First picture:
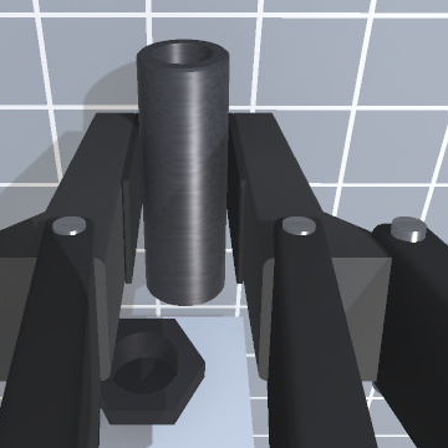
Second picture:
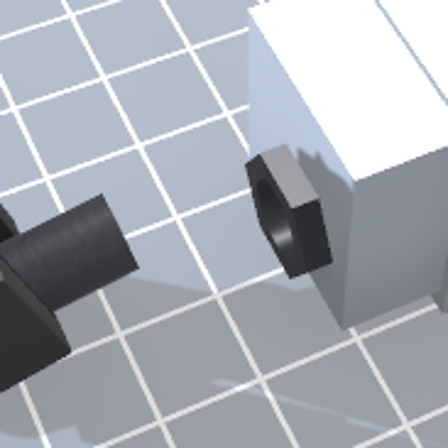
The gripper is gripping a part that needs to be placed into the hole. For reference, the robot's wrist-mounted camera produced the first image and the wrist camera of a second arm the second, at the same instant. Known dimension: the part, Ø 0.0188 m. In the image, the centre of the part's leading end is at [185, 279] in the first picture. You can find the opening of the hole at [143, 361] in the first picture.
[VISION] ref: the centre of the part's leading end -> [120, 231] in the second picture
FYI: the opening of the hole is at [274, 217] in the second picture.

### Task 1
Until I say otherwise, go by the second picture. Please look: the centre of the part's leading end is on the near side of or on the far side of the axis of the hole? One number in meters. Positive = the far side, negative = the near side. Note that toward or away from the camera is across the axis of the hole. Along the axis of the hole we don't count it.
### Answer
0.006
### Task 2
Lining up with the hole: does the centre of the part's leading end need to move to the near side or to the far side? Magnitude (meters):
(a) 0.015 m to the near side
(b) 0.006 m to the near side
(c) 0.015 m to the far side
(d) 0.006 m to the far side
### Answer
b
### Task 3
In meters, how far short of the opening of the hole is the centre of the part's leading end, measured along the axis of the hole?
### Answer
0.033 m
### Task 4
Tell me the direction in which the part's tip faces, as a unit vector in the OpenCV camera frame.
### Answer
[0.88, -0.44, 0.18]
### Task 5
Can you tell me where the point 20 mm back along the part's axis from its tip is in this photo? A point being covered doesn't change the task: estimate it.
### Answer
[38, 272]
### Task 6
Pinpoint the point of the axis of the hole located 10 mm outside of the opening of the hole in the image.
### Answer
[234, 233]
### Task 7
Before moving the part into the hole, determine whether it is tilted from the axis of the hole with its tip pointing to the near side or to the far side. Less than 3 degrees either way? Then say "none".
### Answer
near side
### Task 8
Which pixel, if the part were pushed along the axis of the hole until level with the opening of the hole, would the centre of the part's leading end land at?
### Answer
[254, 180]
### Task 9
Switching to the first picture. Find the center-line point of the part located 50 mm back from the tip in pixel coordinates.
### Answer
[183, 84]
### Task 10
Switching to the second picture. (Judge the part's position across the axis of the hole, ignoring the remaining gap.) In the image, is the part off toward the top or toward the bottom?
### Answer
Top
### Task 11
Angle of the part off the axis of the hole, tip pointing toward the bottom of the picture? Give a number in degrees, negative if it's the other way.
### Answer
-6
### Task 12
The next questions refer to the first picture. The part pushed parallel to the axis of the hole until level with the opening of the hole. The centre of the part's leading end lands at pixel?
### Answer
[185, 362]
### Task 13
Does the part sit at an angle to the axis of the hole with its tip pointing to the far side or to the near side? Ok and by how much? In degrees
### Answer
near side, 10 degrees
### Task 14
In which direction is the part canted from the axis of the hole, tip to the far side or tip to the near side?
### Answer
near side
